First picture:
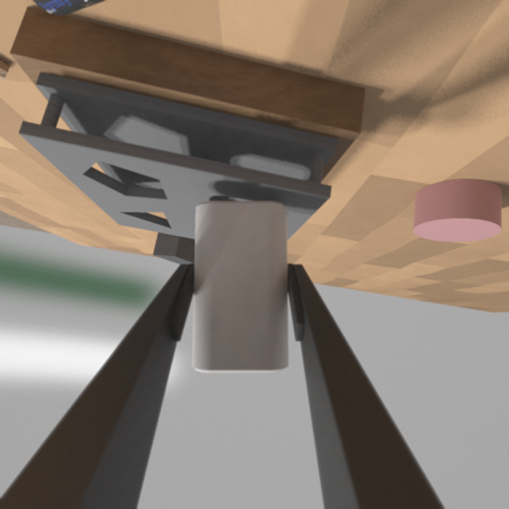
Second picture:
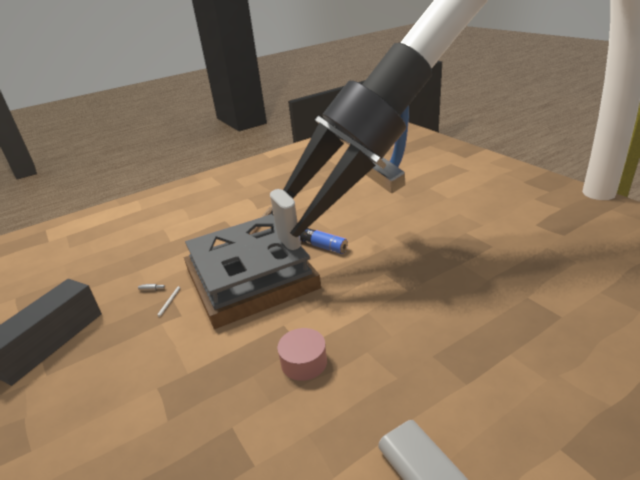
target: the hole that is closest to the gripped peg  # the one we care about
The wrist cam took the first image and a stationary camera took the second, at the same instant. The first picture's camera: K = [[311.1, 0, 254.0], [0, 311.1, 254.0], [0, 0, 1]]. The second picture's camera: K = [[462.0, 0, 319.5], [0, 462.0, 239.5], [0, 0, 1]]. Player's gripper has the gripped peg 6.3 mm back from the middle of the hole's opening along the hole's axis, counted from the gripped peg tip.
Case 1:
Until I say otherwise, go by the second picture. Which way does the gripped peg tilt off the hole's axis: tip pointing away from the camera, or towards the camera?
away
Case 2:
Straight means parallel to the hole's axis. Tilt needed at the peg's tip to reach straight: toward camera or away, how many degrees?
Toward, 11°
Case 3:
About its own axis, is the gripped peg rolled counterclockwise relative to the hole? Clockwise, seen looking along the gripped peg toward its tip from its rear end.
yes
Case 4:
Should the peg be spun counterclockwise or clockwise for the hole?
Clockwise
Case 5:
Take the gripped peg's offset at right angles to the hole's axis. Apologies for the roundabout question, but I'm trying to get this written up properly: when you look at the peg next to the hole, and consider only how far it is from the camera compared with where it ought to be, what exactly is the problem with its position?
It's too far from the camera
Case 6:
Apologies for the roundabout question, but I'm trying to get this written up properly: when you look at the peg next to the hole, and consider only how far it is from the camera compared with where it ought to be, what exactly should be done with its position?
Move it closer to the camera
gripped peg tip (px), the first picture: (241, 206)
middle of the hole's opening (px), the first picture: (248, 207)
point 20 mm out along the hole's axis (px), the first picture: (241, 247)
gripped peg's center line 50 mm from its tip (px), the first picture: (240, 327)
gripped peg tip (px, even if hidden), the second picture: (289, 240)
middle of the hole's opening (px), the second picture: (277, 251)
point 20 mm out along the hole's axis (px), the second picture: (275, 236)
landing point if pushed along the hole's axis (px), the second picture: (289, 245)
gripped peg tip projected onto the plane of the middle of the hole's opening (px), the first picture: (244, 192)
